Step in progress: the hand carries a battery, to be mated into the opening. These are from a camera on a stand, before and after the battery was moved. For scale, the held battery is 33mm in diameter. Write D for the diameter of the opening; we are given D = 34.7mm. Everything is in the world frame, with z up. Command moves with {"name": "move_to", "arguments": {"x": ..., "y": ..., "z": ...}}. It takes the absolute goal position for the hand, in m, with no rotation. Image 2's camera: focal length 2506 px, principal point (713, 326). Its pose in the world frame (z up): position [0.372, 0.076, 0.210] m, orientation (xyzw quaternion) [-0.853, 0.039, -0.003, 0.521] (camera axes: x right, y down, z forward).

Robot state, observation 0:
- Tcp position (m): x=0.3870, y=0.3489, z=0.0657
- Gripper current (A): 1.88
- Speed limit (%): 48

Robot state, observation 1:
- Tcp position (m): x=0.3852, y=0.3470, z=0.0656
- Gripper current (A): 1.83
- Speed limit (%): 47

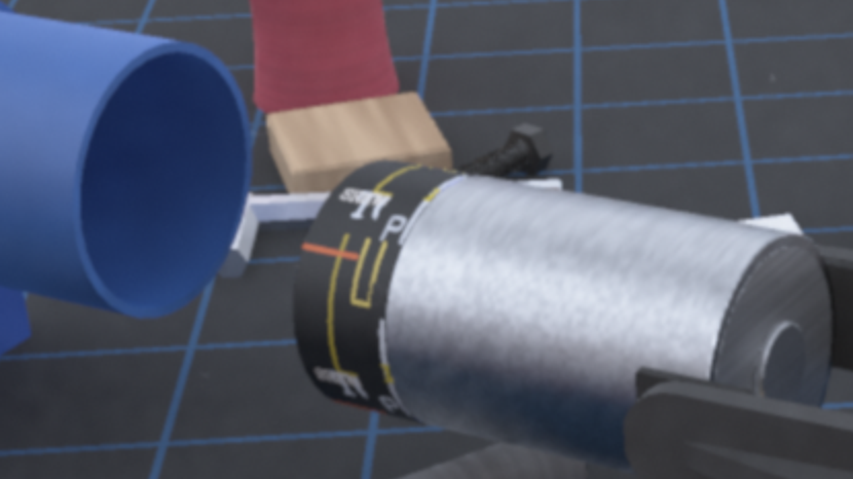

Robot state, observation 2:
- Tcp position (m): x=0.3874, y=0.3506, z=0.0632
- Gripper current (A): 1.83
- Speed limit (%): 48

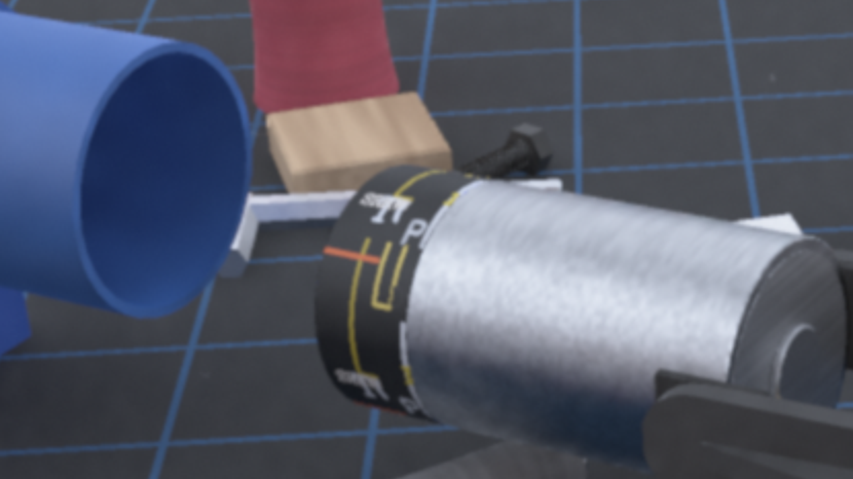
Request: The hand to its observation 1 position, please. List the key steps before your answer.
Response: Now at x=0.3874, y=0.3506, z=0.0632
Move by x=-0.0022, y=-0.0036, z=0.0024
x: 0.3874 - 0.0022 = 0.3852
y: 0.3506 - 0.0036 = 0.3470
z: 0.0632 + 0.0024 = 0.0656
Answer: {"name": "move_to", "arguments": {"x": 0.3852, "y": 0.3470, "z": 0.0656}}
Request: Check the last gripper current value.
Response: 1.83 A
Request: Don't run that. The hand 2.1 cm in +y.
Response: {"name": "move_to", "arguments": {"x": 0.3874, "y": 0.3716, "z": 0.0632}}
